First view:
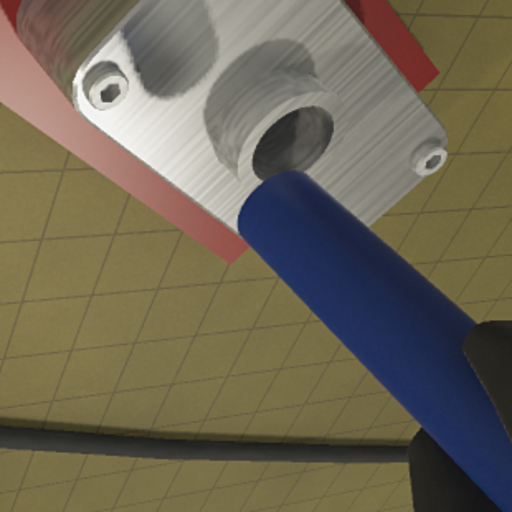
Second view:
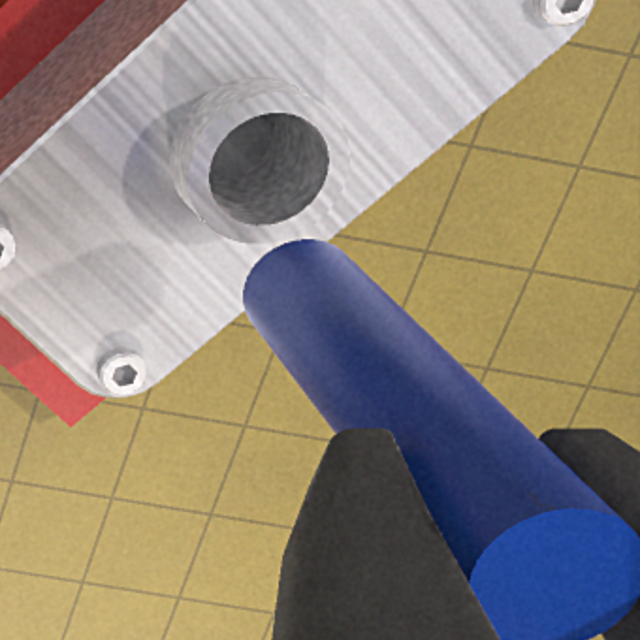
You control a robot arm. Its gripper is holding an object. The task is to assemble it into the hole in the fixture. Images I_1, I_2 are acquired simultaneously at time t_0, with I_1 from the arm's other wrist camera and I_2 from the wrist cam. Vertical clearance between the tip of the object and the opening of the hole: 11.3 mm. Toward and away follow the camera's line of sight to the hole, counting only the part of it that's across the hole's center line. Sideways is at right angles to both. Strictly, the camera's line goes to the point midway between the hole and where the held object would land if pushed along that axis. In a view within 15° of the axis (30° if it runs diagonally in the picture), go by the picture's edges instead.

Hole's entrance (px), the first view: (293, 145)
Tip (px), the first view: (276, 207)
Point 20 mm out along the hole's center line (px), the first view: (380, 227)
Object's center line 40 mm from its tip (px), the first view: (494, 418)
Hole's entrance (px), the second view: (268, 170)
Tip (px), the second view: (299, 290)
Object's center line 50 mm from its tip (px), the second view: (544, 566)
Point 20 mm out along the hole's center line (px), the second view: (345, 232)
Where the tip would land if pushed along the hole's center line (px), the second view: (261, 252)
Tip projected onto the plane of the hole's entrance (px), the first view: (232, 161)
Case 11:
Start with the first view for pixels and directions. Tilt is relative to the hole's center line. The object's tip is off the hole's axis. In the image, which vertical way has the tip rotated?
Down
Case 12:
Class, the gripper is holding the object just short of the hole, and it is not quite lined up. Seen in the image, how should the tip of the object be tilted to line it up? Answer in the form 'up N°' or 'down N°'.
up 2°
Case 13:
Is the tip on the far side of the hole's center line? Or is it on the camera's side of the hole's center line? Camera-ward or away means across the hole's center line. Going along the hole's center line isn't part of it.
Camera's side
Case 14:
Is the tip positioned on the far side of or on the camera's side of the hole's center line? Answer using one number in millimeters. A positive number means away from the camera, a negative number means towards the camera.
-7
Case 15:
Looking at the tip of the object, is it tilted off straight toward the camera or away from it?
Away
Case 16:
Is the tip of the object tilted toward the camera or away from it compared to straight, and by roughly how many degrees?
Away from the camera, 2°
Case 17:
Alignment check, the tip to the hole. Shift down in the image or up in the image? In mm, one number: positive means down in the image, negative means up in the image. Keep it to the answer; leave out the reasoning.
-8
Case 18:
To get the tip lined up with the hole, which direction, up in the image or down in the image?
Up
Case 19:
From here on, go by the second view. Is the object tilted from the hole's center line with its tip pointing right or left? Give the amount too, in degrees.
Right, 3°
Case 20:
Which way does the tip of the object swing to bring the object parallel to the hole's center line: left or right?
Left
